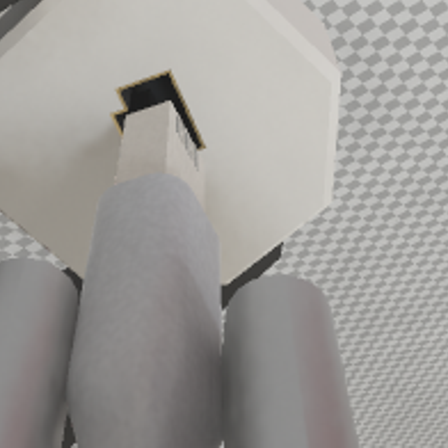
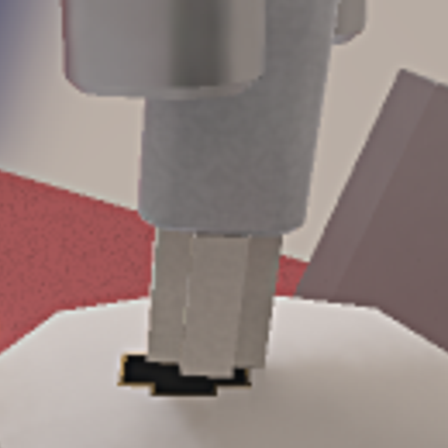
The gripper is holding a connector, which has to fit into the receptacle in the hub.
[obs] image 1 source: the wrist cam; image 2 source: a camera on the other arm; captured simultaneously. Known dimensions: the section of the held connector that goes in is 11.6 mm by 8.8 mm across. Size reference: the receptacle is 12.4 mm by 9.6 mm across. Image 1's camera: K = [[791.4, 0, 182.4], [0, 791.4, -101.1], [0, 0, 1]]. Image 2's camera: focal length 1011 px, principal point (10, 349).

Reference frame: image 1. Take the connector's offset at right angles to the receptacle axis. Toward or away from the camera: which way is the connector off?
Away from the camera

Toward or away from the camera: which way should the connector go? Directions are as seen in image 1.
Toward the camera

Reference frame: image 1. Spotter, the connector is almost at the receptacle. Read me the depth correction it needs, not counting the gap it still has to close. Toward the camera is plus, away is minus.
+2 mm

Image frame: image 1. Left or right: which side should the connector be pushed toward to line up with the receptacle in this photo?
left

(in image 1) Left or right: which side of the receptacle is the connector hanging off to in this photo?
right

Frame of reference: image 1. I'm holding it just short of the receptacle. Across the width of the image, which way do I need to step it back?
To the left.

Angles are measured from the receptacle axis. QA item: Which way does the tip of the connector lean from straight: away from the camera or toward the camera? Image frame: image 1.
The tip leans 6° toward the camera.

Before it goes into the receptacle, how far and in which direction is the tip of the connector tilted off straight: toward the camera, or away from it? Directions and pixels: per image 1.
6° toward the camera

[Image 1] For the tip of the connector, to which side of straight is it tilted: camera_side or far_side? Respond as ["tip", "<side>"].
["tip", "camera_side"]
